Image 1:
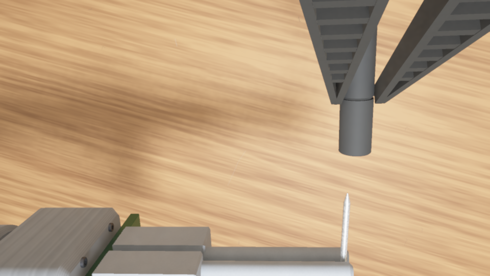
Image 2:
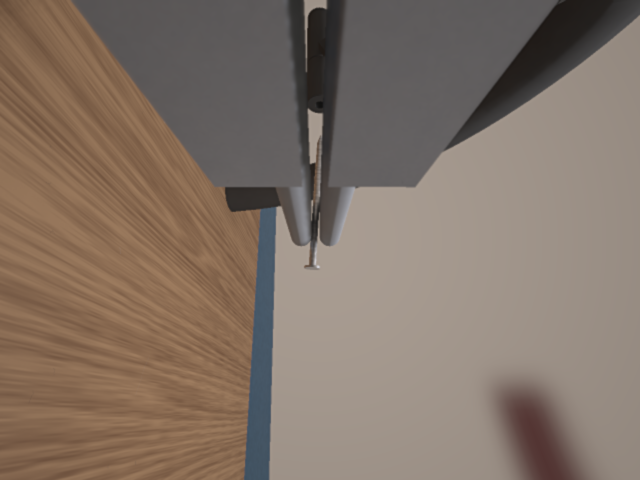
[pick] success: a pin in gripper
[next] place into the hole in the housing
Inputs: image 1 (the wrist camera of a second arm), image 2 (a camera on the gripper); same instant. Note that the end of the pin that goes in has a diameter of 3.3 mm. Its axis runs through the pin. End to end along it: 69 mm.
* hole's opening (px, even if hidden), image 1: (354, 151)
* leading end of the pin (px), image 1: (347, 193)
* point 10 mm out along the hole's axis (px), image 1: (353, 172)
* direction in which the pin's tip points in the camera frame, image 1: [-0.02, -0.94, -0.34]
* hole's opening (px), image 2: (320, 104)
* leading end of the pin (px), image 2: (320, 135)
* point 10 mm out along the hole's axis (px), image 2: (320, 121)
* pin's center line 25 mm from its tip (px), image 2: (317, 179)
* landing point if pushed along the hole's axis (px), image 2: (320, 101)
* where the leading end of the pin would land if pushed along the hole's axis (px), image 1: (348, 151)
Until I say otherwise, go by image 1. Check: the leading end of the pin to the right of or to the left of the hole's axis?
left
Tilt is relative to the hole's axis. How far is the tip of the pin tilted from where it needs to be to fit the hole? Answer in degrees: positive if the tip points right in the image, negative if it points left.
+2°
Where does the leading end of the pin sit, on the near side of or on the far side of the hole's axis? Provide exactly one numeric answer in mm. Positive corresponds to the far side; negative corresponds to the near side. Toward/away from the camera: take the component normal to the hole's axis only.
-0.7
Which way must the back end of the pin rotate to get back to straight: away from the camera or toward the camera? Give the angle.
Toward the camera, 3°
